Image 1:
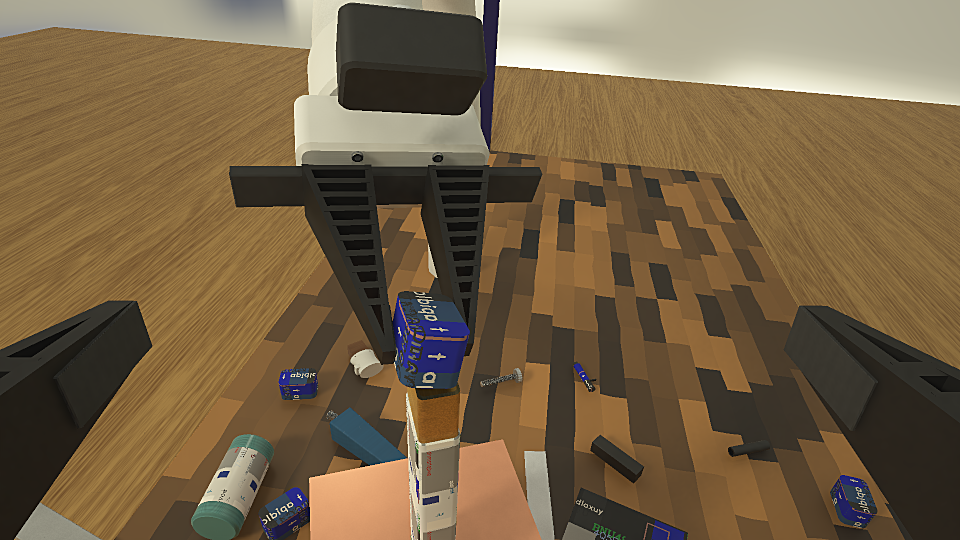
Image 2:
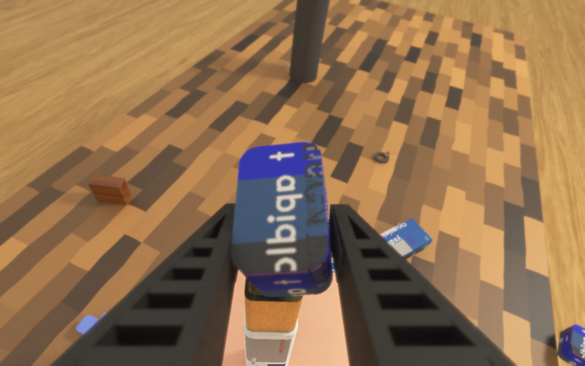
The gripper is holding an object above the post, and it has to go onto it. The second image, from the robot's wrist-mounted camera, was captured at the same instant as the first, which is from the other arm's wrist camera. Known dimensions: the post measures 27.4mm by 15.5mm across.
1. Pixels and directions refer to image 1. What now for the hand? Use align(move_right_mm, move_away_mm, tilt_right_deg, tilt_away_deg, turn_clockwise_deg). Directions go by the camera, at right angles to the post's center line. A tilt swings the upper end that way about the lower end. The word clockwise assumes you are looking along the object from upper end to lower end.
align(3.9, 2.9, -11, -13, 0)
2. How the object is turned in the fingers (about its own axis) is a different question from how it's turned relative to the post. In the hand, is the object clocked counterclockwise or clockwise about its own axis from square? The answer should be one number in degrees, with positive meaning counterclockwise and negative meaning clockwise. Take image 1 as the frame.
+1
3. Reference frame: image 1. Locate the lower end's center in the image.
(421, 362)
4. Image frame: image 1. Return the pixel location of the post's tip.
(432, 370)
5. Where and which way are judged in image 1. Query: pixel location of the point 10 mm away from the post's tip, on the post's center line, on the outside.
(432, 350)
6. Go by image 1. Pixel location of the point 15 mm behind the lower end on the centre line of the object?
(429, 325)
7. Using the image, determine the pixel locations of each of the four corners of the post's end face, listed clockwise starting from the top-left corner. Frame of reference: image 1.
(405, 349), (444, 343), (461, 393), (418, 401)
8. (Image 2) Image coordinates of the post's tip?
(275, 254)
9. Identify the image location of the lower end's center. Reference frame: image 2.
(292, 236)
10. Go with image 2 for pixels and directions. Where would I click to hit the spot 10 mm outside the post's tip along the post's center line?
(277, 235)
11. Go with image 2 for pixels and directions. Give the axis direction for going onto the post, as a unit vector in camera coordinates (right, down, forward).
[-0.08, 0.67, 0.74]
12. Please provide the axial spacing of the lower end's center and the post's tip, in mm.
6.7
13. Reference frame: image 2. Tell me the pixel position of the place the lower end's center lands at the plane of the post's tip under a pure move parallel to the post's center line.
(290, 248)
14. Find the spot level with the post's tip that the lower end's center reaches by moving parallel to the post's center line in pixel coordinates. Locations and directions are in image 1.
(421, 376)
